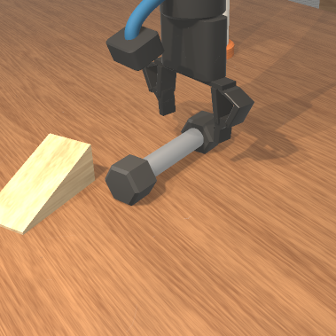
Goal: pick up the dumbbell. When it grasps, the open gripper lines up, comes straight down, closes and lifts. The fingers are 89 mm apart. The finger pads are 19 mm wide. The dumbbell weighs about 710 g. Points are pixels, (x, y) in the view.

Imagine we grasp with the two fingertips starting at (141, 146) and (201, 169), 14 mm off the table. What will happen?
It's held firmly, and lifts cleanly.
